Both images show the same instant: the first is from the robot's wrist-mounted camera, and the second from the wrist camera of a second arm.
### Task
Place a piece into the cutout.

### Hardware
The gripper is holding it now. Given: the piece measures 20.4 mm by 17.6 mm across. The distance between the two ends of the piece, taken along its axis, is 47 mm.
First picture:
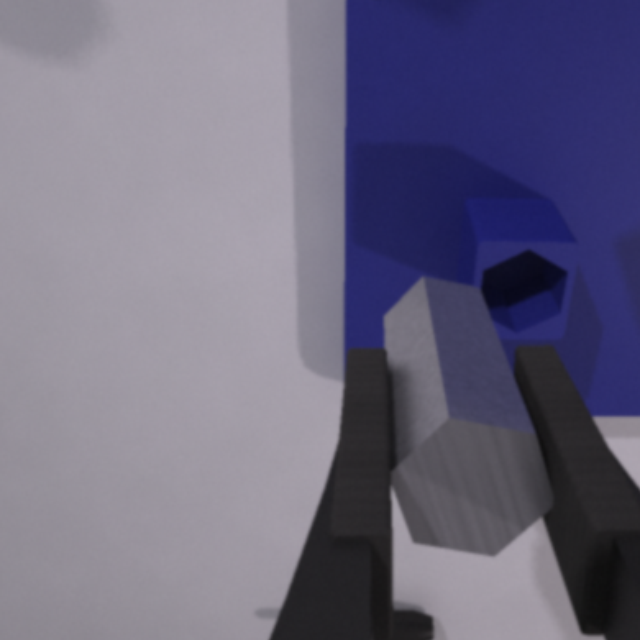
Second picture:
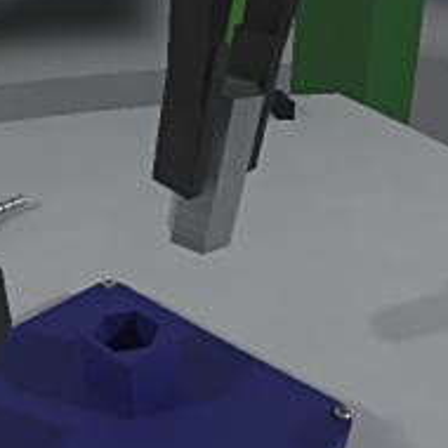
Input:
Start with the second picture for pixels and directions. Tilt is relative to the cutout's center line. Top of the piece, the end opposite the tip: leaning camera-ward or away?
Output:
Camera-ward
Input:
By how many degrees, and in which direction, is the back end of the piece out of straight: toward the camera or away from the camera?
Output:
6.1°, toward the camera
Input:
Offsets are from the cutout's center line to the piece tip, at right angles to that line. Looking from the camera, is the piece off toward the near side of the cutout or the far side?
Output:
Far side
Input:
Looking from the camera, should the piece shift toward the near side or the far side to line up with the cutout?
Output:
Near side
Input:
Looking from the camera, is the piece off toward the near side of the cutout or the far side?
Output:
Far side
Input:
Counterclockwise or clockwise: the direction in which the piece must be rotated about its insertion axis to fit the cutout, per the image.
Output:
clockwise
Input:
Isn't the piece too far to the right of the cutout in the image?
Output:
Yes
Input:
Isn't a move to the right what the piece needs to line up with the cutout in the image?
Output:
No
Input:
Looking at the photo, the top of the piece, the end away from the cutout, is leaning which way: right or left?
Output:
right
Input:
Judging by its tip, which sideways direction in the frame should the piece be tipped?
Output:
Right
